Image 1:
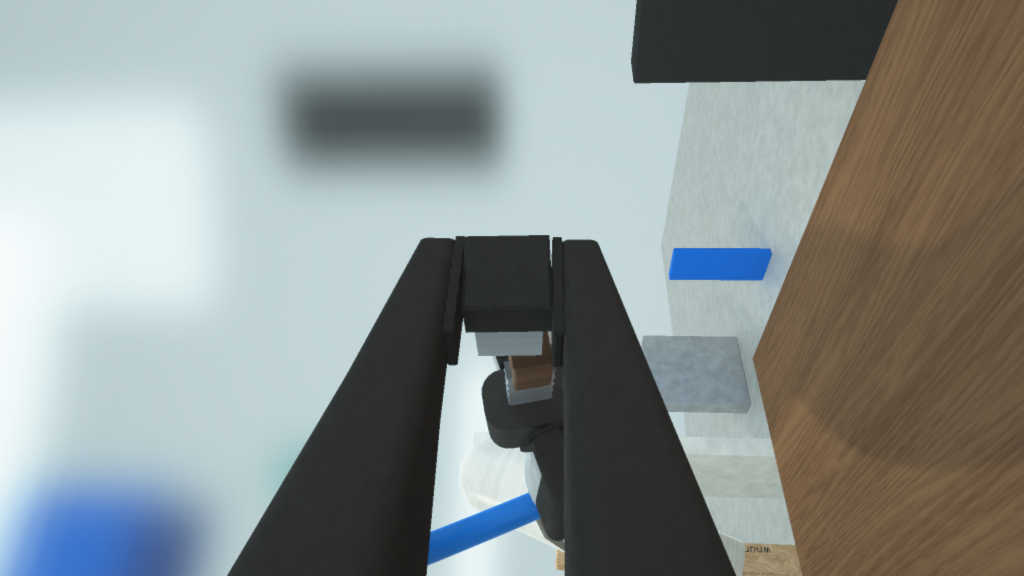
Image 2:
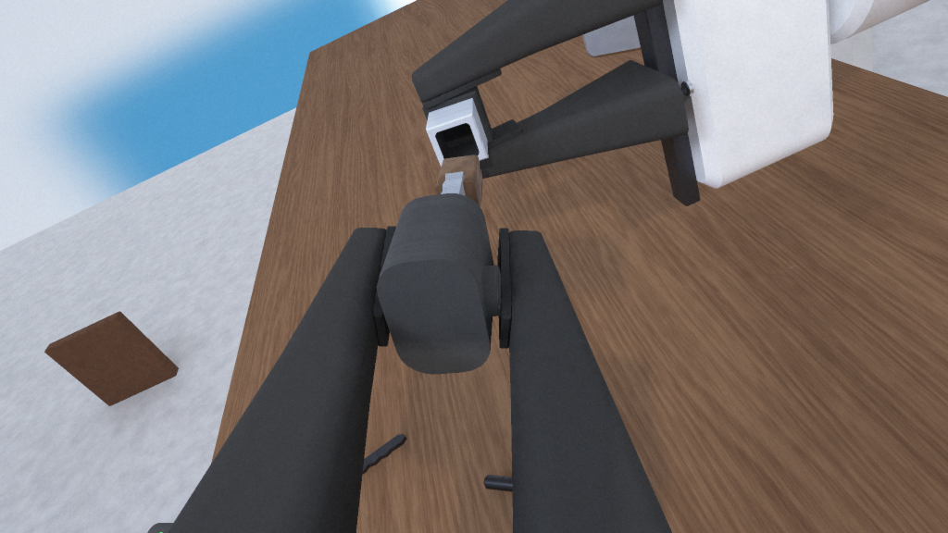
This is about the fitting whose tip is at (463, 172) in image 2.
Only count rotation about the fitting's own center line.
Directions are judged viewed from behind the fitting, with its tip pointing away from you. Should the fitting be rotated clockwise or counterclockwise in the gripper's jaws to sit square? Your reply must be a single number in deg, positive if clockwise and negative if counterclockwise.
11

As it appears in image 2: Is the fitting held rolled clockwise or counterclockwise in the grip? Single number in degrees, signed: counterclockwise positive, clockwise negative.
11

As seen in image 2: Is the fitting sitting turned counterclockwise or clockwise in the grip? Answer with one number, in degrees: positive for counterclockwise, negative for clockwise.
11

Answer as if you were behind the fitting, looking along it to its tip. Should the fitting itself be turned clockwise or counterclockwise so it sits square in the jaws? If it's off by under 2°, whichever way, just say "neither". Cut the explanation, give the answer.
Clockwise
